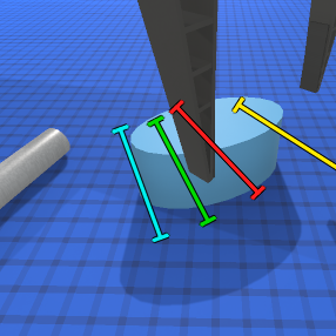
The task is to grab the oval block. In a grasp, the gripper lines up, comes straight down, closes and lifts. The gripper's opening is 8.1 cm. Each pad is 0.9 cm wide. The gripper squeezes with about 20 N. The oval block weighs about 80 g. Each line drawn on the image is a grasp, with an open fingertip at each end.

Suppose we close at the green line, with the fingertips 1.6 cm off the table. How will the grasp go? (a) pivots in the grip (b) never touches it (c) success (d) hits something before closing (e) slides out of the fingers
c
